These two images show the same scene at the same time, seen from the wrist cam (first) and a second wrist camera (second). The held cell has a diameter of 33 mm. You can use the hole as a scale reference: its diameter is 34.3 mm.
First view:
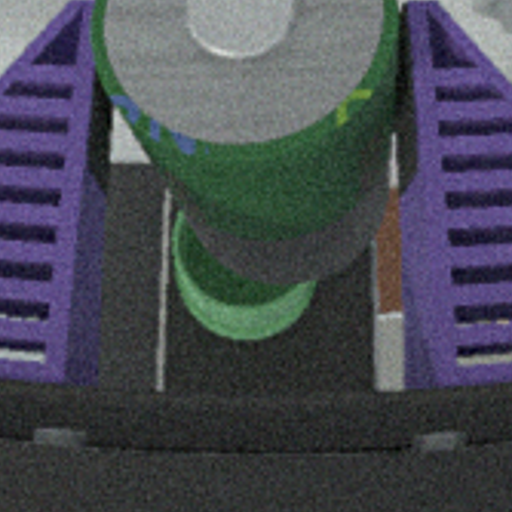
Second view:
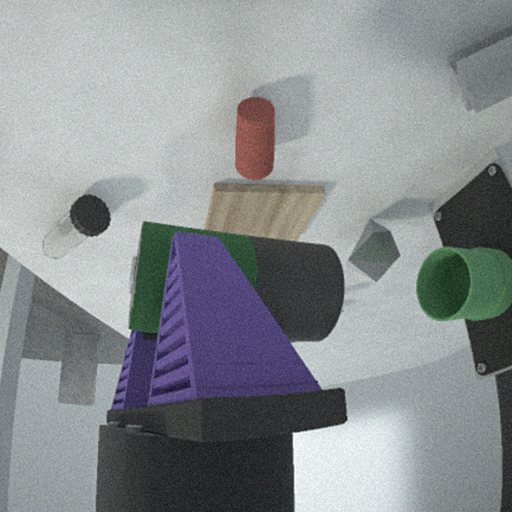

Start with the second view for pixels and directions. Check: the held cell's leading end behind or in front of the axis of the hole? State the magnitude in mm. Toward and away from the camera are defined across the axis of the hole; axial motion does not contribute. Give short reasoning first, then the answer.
Leading end at [318, 293], hole at [442, 284]
Gap along the axis ≈ 88.7 mm
Pushed straight in, it lands at [457, 293]
Its miss has a component of 15.3 px toward the viewer
Scale that way ≈ 1.59 px/mm
Offset = 15.3 / 1.59 = 9.6 mm
Final answer: 9.6 mm in front

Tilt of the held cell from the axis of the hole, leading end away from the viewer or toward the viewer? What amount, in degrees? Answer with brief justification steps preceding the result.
Leading end at [318, 293]
50 mm back along its center line: [170, 279]
If it were straight, that would be at [174, 282]
The difference has a component of 5.4 px away from the viewer
At about 0.86 px/mm, that's 5.4 / 0.86 = 6.3 mm
Its back end leans asin(6.3 / 50) = 7° that way, so its leading end points toward the viewer
Final answer: 7° toward

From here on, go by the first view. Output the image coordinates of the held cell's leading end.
[287, 186]

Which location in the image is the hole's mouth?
[246, 241]

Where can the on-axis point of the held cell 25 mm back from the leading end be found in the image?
[273, 132]

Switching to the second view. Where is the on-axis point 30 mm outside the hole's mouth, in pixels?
[407, 283]

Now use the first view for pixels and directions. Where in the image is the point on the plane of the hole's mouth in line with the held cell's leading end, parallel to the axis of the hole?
[274, 272]
